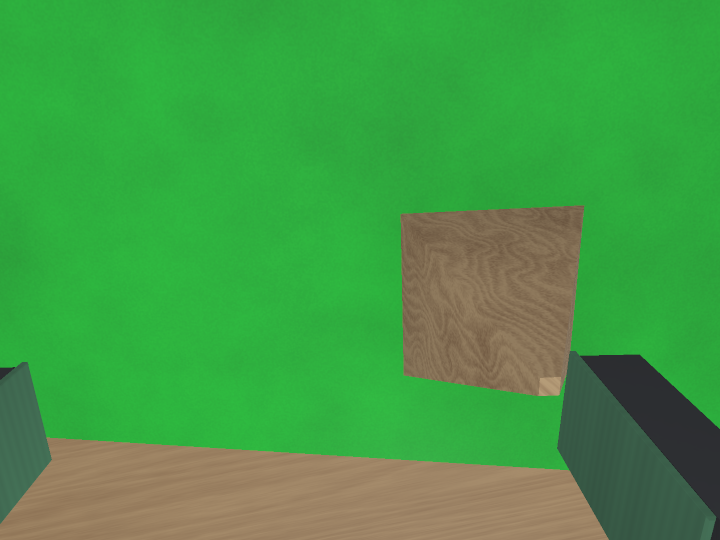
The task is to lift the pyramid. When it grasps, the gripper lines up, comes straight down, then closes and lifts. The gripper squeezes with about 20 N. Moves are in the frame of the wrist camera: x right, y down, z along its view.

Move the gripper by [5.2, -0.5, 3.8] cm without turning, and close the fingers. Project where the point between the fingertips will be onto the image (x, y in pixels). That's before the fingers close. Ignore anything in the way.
[521, 350]

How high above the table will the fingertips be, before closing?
3.9 cm

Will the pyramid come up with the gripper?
Yes
